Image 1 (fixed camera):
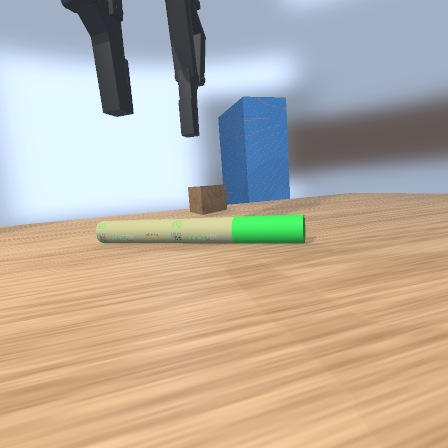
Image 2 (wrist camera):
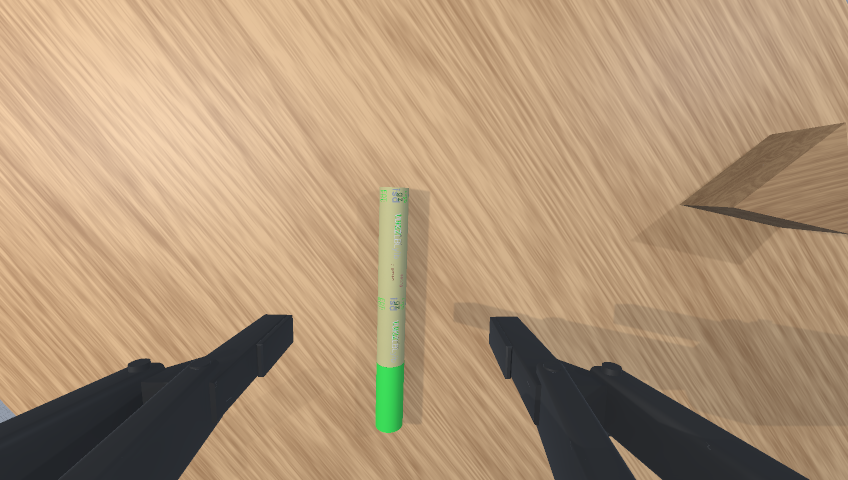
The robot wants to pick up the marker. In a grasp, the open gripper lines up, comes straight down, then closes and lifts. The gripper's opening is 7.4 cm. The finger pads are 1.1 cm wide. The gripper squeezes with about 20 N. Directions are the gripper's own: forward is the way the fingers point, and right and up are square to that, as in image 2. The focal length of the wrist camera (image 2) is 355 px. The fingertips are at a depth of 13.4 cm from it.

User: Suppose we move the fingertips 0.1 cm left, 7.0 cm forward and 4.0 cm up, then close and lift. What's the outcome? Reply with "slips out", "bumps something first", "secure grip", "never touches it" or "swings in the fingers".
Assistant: secure grip

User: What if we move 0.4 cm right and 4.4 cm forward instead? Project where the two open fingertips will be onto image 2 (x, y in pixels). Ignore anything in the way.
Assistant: (333, 294) and (480, 295)

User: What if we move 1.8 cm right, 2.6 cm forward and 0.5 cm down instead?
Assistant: (354, 316) and (516, 317)
